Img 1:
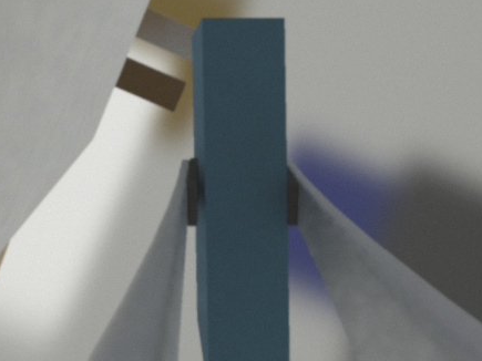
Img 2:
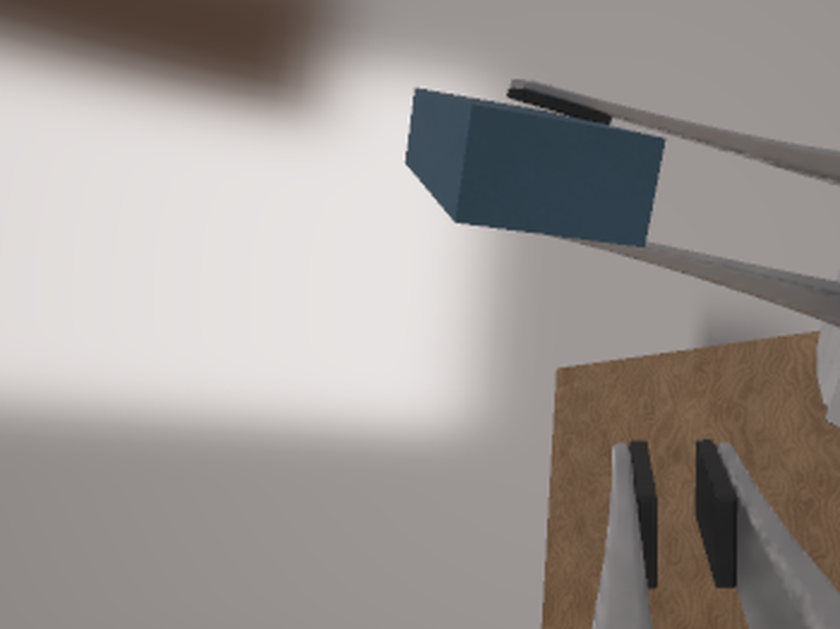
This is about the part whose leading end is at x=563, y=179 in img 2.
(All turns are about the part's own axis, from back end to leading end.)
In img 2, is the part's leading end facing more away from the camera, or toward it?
Toward
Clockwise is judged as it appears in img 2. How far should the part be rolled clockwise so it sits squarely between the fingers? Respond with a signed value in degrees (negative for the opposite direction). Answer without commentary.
+5.6
